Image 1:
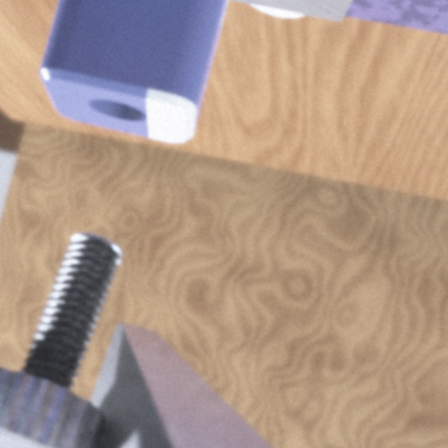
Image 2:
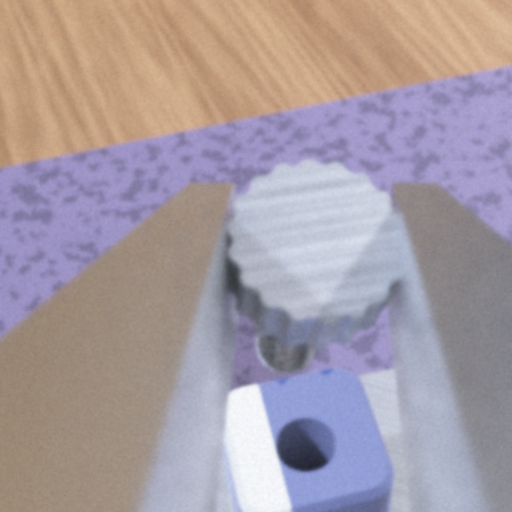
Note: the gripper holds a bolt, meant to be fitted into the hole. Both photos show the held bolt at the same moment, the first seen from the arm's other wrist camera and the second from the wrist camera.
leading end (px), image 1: x=97, y=245
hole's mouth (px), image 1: x=117, y=110
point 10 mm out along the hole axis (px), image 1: x=99, y=177
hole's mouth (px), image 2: x=305, y=444
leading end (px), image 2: x=285, y=346
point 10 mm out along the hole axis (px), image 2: x=305, y=403
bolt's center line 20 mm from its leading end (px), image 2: x=304, y=281
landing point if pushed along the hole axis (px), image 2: x=287, y=428
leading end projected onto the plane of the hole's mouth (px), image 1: x=131, y=119

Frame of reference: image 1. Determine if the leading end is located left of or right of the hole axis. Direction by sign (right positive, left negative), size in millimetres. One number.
+2.2

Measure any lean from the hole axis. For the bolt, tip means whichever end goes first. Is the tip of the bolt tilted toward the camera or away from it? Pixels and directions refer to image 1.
away

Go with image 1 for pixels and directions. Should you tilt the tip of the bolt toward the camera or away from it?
toward

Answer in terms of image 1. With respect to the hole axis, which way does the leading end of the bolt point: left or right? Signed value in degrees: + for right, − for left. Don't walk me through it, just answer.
+5

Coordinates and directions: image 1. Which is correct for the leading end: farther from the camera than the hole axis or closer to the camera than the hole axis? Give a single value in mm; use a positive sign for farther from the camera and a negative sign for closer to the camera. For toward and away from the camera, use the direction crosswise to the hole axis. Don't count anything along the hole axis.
+2.9
